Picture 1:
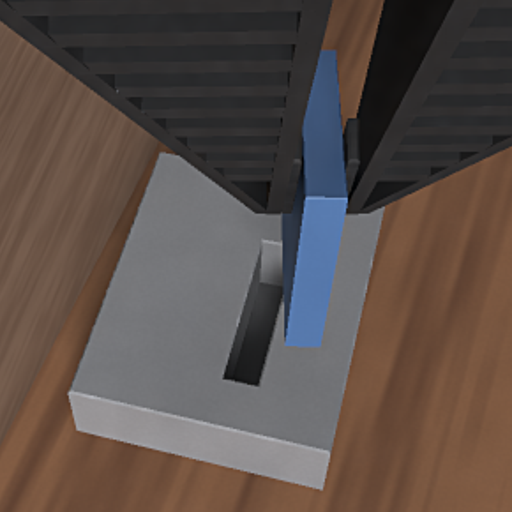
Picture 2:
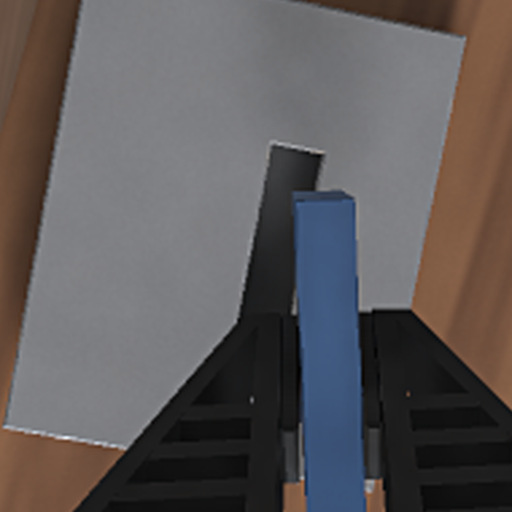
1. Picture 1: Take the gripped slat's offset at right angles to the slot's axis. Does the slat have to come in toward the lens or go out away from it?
out
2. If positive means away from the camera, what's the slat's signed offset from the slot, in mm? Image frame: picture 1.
-3.6 mm
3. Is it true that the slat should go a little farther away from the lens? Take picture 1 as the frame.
Yes
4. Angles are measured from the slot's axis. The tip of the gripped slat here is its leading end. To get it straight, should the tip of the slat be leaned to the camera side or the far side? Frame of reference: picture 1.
Lean it 3° to the far side.
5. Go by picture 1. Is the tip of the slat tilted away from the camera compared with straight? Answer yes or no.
no
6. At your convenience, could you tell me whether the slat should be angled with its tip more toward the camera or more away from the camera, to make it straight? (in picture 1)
Away
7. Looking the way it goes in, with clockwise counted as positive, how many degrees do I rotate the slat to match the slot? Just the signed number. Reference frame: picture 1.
+13
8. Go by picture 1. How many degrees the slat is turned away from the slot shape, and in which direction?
13° counterclockwise
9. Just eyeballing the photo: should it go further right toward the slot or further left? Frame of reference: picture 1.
It should go further left.
